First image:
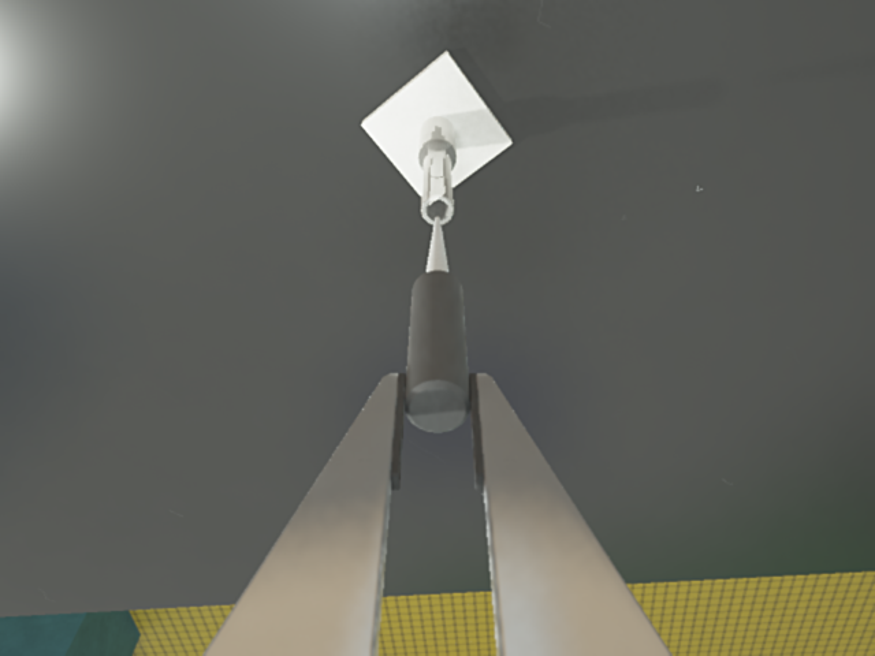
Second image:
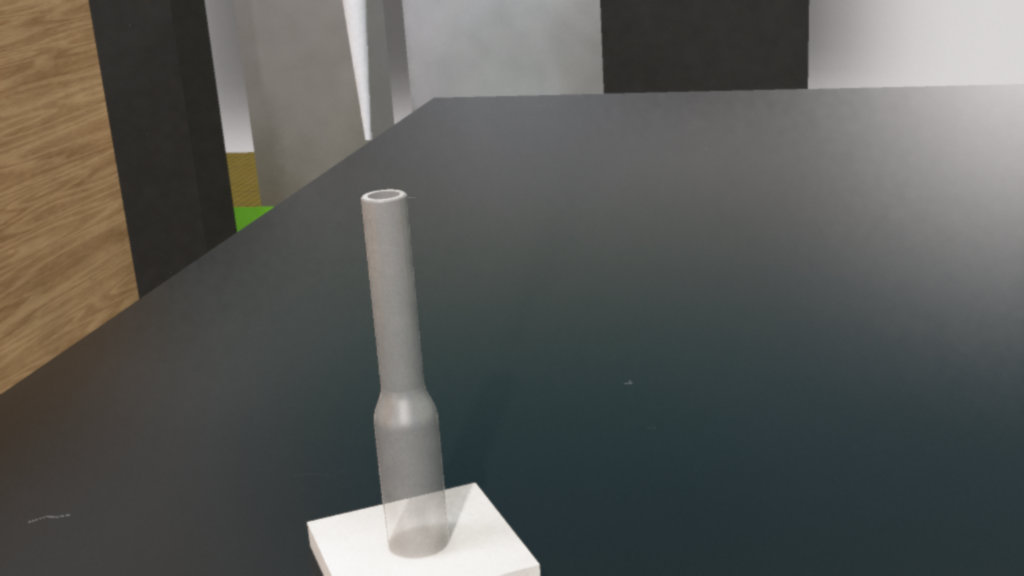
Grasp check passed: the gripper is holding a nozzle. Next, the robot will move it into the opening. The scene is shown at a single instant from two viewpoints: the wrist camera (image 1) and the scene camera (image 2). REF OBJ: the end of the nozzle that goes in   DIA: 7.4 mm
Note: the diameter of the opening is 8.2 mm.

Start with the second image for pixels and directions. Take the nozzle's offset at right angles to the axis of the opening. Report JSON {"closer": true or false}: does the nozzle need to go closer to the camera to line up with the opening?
{"closer": true}
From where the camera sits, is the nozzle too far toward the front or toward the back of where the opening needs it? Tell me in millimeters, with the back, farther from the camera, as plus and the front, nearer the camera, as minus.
+1.1 mm
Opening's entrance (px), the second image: (383, 195)
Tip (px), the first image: (437, 218)
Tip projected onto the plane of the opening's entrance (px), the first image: (437, 203)
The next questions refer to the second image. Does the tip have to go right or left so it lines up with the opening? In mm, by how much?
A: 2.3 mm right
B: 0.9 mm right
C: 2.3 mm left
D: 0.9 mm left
A
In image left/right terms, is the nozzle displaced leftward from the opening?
Yes
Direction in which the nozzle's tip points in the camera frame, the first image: [0.00, -0.52, 0.85]
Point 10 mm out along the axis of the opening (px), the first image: (437, 221)
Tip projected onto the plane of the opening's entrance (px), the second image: (374, 194)
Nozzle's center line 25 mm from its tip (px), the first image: (437, 251)
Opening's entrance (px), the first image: (437, 210)
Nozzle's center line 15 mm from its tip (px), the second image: (362, 77)
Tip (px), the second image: (368, 139)
